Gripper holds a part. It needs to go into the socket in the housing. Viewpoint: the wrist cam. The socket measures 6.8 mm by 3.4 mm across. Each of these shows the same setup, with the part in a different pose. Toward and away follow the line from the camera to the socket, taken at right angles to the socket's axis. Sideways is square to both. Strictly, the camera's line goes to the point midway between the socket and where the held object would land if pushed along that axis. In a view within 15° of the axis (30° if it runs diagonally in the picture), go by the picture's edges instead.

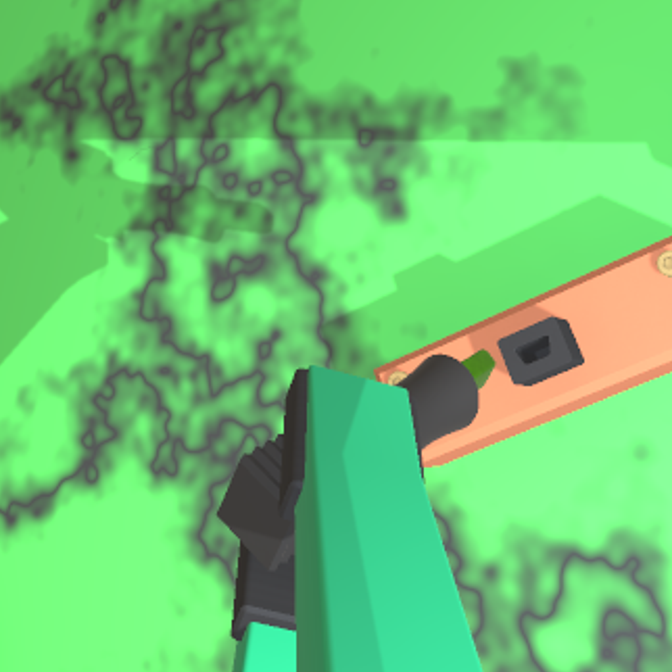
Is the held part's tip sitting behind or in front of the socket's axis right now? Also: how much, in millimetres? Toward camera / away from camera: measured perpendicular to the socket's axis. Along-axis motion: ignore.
in front, 2.6 mm
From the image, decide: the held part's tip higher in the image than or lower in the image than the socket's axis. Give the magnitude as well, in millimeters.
lower, 3.9 mm
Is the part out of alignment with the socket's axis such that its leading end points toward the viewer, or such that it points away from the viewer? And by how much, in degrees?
toward, 10°
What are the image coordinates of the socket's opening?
(534, 350)

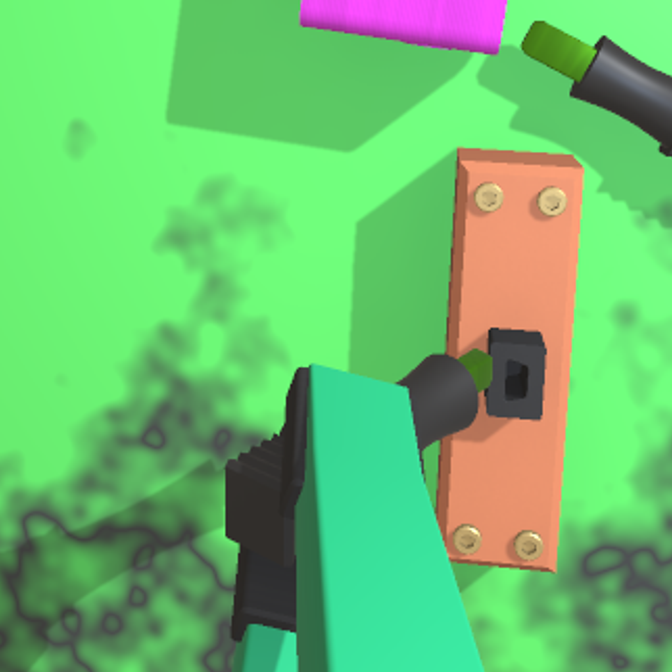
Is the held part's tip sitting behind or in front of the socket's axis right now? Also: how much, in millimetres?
in front, 3.6 mm
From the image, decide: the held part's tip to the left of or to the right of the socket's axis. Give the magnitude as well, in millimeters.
left, 4.3 mm
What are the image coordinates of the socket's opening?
(516, 381)

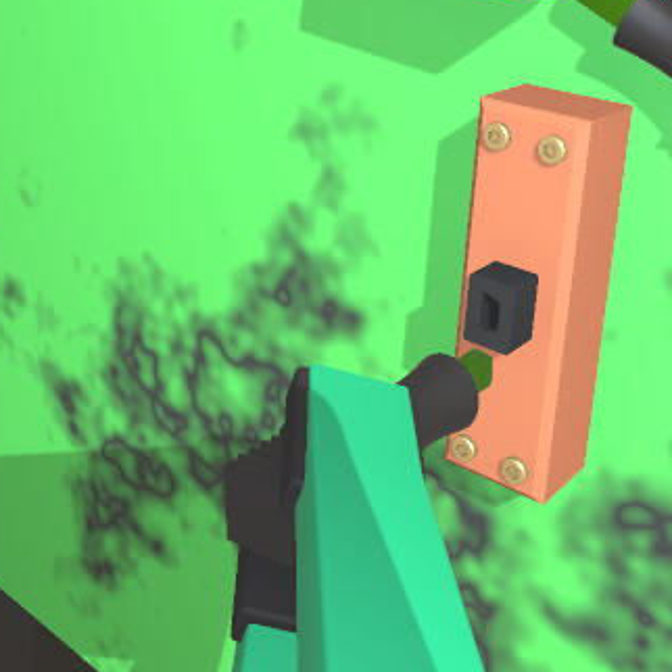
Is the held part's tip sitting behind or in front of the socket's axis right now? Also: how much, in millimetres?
0.0 mm
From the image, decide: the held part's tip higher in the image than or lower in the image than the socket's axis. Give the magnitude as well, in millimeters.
lower, 6.7 mm
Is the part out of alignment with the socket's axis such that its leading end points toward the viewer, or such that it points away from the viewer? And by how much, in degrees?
0°
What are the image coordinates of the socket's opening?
(489, 314)

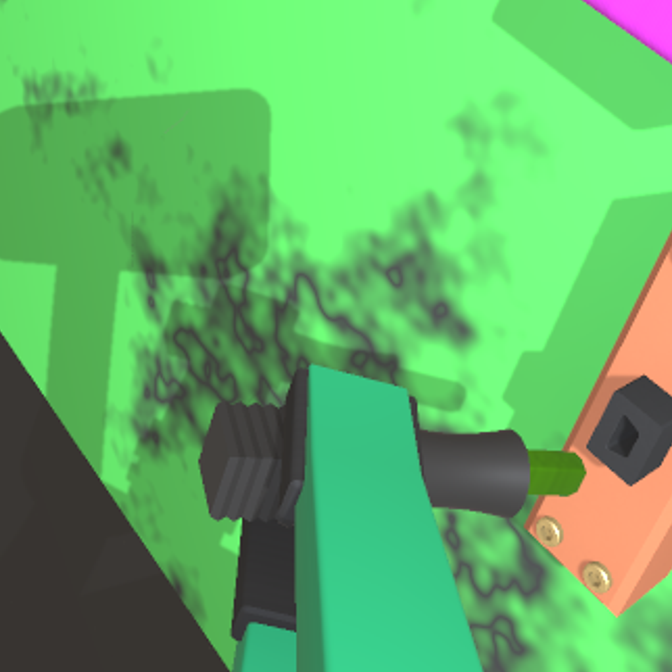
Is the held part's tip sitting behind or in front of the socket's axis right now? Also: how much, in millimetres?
behind, 1.9 mm
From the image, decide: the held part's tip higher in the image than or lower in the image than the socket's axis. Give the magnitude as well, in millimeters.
lower, 1.1 mm
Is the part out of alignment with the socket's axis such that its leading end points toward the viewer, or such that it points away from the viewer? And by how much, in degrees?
toward, 9°
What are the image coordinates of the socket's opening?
(623, 438)

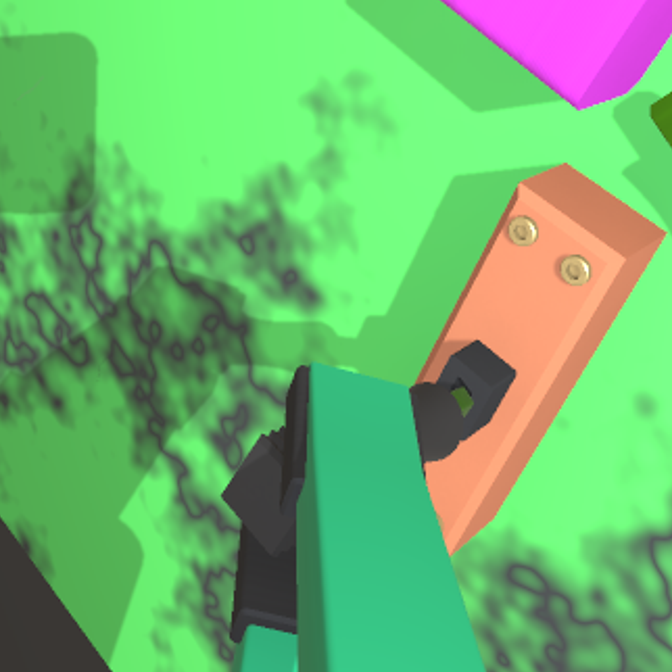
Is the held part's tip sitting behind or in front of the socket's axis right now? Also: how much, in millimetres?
in front, 0.5 mm
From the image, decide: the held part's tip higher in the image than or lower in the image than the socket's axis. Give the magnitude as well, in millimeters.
lower, 1.4 mm
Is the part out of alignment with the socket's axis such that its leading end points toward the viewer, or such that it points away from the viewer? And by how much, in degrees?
away, 11°
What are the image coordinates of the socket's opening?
(457, 398)

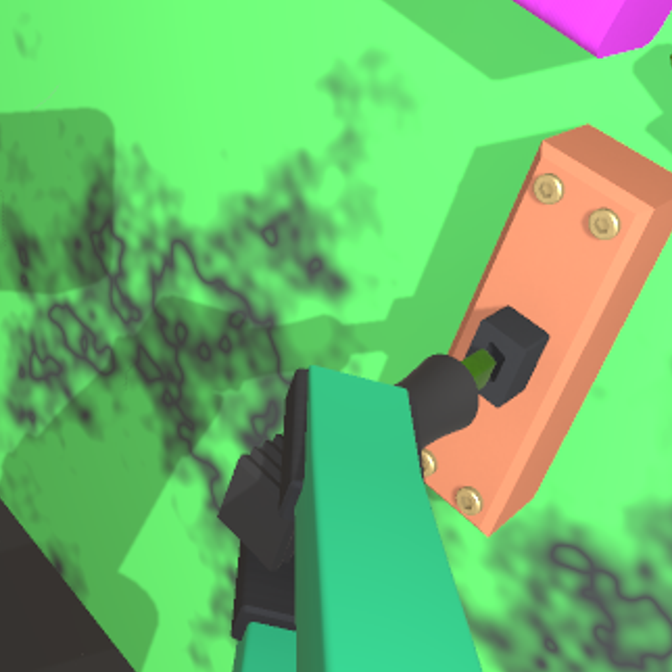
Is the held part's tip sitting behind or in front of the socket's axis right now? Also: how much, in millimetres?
0.0 mm
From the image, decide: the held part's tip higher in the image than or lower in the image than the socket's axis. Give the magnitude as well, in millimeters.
0.0 mm
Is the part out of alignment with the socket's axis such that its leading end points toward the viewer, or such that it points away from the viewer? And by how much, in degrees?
0°
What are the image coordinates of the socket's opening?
(490, 363)

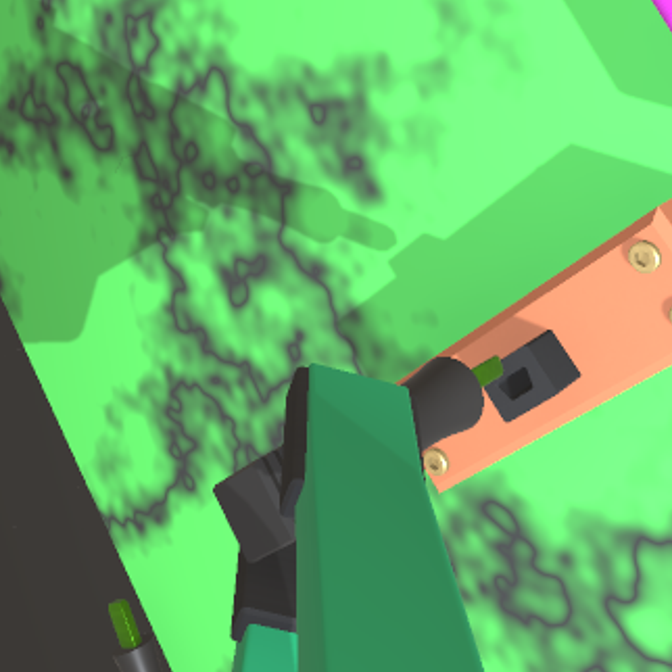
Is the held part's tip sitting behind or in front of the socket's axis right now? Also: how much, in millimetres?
behind, 0.1 mm
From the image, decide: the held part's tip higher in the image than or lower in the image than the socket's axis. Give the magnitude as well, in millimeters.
higher, 4.0 mm
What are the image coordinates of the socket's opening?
(515, 384)

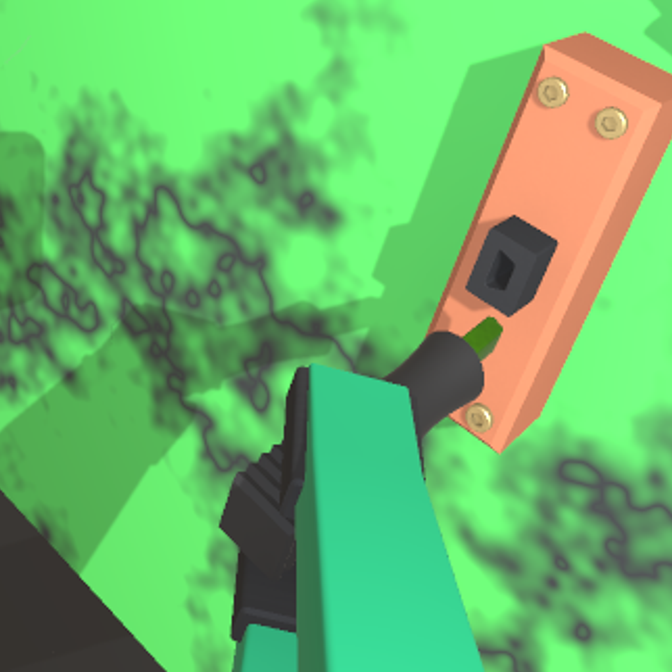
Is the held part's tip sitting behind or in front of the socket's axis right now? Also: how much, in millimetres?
behind, 5.1 mm
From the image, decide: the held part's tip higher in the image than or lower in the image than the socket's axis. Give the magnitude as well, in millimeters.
lower, 6.9 mm
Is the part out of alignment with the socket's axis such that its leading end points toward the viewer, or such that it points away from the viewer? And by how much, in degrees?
toward, 9°
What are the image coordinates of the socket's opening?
(500, 272)
